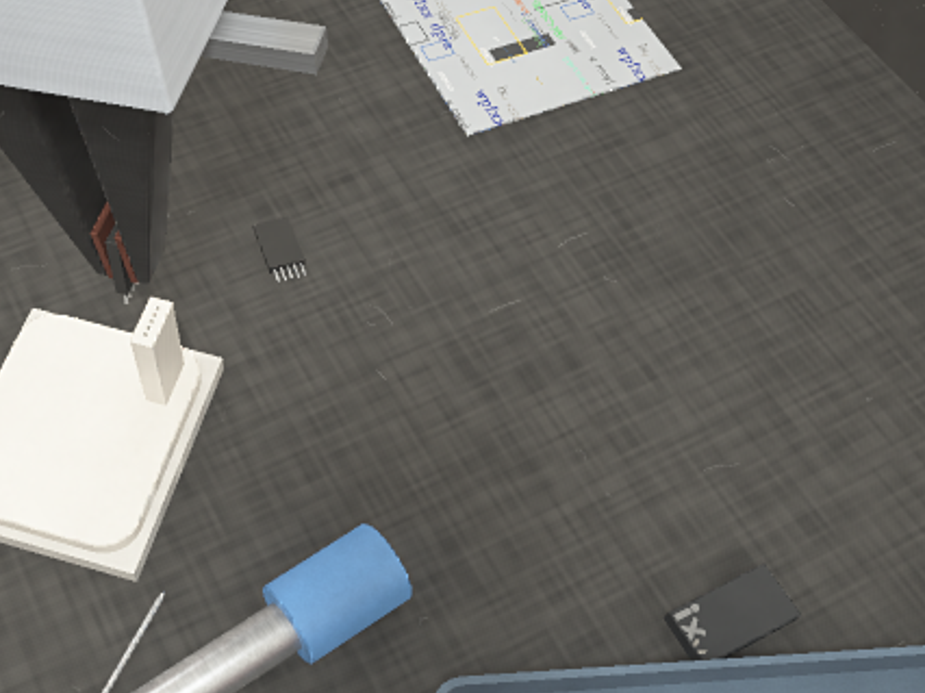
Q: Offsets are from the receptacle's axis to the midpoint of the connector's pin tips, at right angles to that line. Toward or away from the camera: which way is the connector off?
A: Toward the camera
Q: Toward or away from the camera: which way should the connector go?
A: Away from the camera
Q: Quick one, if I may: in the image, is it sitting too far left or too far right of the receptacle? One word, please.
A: left
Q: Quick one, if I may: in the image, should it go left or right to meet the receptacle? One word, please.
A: right
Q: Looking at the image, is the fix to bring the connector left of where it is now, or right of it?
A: The fix is to bring it right.
